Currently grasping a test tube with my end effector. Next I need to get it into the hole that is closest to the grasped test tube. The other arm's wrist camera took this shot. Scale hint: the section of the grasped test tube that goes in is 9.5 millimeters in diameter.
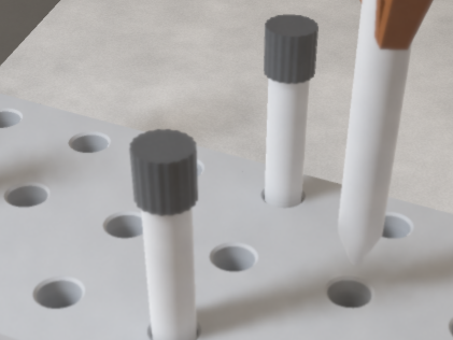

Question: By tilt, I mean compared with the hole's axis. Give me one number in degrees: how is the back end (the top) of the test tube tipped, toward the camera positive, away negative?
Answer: +2°

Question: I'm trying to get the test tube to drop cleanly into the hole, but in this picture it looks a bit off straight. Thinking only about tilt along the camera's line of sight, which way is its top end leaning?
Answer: Toward the camera
